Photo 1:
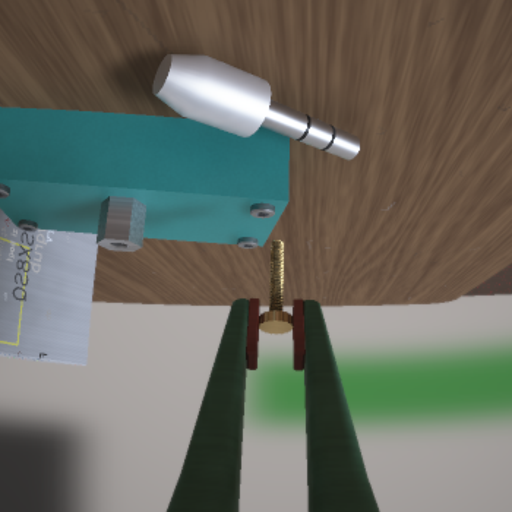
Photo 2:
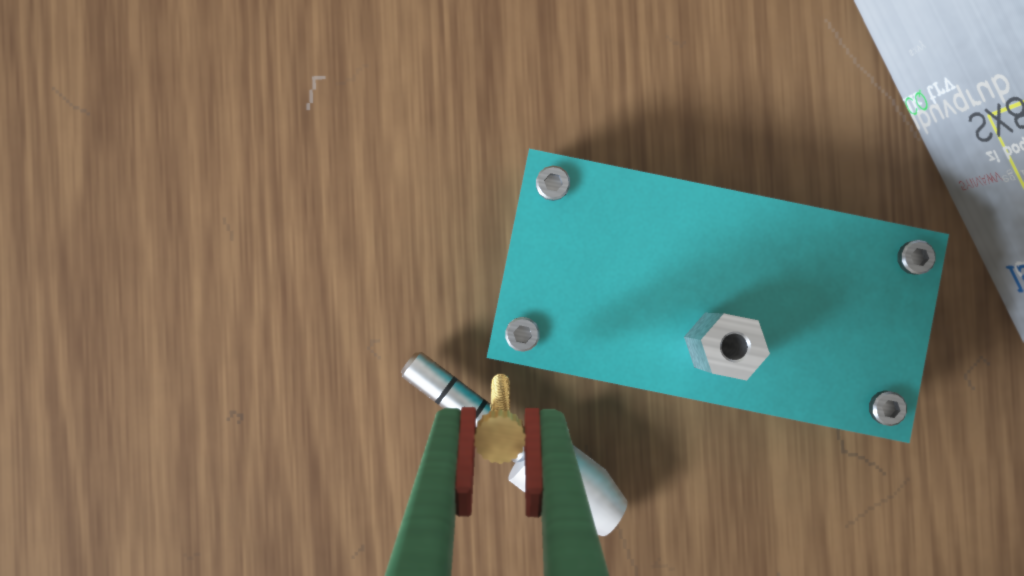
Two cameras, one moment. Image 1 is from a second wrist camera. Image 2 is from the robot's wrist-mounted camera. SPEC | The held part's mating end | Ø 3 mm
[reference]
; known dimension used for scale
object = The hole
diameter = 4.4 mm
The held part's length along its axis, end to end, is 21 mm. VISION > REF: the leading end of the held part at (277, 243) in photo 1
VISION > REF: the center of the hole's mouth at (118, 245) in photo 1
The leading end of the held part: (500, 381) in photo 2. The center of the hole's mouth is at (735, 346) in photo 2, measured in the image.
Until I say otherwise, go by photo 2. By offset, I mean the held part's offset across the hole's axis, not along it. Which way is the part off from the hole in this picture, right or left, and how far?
Left, 39.0 mm
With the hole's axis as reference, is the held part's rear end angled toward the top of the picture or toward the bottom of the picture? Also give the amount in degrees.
down, 16°
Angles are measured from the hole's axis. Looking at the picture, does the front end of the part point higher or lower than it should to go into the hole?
higher
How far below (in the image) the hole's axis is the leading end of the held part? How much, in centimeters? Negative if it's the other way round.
0.57
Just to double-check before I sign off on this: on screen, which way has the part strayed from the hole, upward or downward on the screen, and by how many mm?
Downward, 5.7 mm
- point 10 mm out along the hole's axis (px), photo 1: (114, 285)
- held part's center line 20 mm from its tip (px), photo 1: (276, 325)
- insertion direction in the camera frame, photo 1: [0.01, -0.94, 0.34]
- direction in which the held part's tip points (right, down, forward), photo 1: [0.01, -0.81, 0.59]
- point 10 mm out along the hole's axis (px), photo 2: (756, 351)
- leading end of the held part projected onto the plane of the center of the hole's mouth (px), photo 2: (500, 381)
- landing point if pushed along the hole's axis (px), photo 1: (277, 240)
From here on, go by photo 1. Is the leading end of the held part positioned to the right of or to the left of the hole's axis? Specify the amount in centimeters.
right, 3.72 cm
